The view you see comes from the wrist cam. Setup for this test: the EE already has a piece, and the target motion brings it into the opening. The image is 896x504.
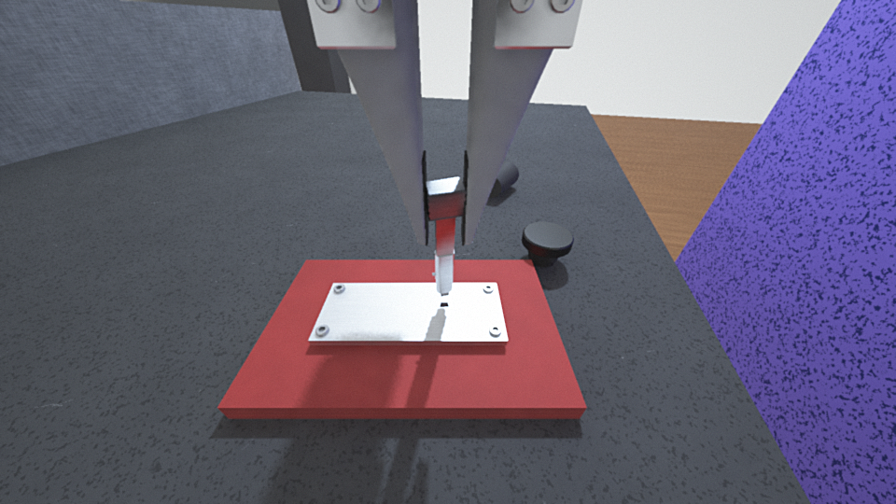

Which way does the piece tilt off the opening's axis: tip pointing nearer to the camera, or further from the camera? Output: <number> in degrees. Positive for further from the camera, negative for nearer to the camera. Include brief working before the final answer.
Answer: If it were straight, the piece would be seen about 44° from end-on
It's seen about 27° from end-on
Its top leans 44 - 27 = 17° nearer to the camera, so its tip points further from the camera
Answer: +17
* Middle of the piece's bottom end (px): (444, 293)
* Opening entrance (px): (444, 304)
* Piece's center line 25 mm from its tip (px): (444, 270)
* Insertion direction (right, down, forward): [0.00, 0.79, 0.61]
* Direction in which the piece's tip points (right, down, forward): [-0.01, 0.57, 0.82]
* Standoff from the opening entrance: 6.9 mm
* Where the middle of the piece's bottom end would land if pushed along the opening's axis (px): (444, 302)
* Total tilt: 17°
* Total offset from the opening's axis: 1.7 mm
